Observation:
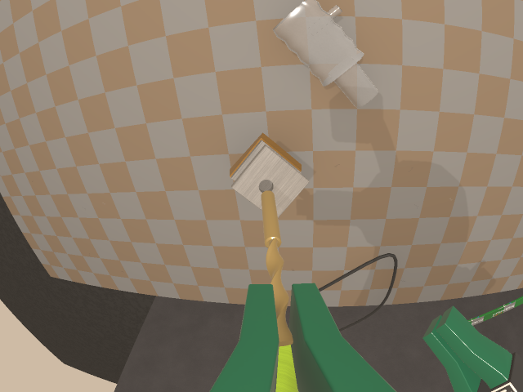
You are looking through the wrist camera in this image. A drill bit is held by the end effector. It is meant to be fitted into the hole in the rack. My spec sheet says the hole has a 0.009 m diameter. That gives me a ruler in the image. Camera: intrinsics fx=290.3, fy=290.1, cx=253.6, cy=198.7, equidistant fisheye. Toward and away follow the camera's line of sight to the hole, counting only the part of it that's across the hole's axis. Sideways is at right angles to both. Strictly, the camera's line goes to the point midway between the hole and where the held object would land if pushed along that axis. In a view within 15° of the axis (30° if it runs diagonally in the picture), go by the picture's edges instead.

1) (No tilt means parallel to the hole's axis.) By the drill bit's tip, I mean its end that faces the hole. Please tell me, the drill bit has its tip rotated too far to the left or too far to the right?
Too far to the right.

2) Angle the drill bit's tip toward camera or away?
away

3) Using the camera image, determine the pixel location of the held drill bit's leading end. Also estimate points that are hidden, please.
(267, 195)

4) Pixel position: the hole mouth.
(266, 186)

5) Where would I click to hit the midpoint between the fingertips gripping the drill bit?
(281, 309)

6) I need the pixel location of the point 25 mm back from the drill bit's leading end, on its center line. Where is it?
(270, 221)

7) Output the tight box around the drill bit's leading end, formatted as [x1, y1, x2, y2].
[262, 191, 273, 200]

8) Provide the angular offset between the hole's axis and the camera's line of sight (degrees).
17

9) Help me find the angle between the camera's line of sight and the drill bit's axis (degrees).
32

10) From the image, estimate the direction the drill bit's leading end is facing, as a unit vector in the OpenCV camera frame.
[-0.02, -0.54, 0.84]

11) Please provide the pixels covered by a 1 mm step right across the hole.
1.6

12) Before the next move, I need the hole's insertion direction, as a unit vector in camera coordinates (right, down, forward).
[-0.07, -0.32, 0.94]

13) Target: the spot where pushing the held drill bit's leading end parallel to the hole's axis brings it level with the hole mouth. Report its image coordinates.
(265, 190)

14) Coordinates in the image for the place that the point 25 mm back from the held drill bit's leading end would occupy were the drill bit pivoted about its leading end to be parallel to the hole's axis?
(273, 211)
